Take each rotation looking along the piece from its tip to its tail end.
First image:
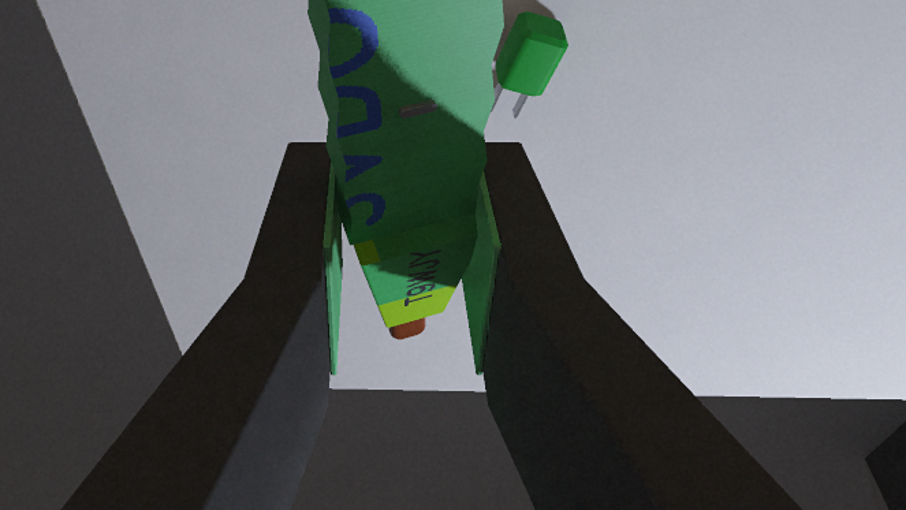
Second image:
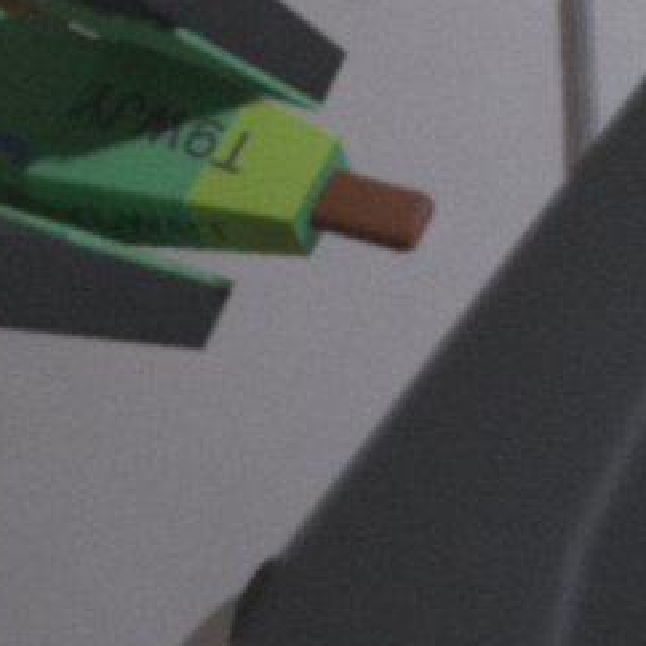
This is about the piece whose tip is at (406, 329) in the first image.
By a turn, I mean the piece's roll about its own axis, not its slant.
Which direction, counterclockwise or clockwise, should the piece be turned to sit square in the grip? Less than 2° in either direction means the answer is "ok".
counterclockwise
